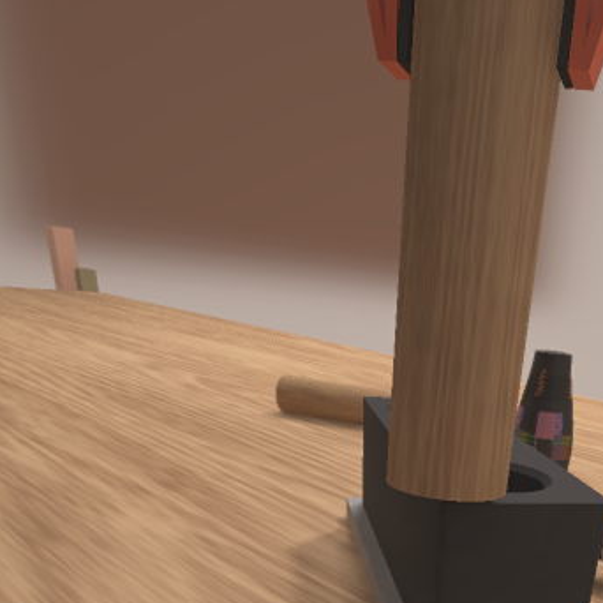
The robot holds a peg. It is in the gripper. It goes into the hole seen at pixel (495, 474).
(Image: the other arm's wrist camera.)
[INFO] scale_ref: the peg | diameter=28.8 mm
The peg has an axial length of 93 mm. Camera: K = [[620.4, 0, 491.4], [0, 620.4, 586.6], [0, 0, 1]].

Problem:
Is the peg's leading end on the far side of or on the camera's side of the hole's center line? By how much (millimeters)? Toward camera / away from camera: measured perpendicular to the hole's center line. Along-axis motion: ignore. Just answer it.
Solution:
Camera's side, 30.0 mm
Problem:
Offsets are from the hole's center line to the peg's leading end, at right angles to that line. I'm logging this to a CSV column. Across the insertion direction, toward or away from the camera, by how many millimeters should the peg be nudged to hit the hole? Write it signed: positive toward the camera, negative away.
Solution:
-30.0
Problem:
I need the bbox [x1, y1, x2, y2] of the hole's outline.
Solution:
[445, 461, 545, 490]
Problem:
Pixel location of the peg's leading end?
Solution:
(446, 485)
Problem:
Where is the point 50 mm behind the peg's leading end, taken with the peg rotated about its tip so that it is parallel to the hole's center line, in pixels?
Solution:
(464, 251)
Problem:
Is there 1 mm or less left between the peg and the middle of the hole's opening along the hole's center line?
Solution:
No
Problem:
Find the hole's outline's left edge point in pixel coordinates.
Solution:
(445, 469)
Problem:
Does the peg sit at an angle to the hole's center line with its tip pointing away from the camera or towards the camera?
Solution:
Towards
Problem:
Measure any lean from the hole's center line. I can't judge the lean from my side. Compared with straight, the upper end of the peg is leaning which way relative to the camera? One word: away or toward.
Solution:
away
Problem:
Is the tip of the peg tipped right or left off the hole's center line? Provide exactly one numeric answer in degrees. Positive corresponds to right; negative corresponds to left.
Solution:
-1.1
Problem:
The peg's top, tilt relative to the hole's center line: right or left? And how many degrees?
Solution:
Right, 1.1 deg
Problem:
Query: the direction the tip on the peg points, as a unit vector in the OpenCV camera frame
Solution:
[-0.12, 0.92, 0.37]
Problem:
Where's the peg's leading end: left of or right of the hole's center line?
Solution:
Left
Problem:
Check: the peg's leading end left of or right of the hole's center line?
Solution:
Left
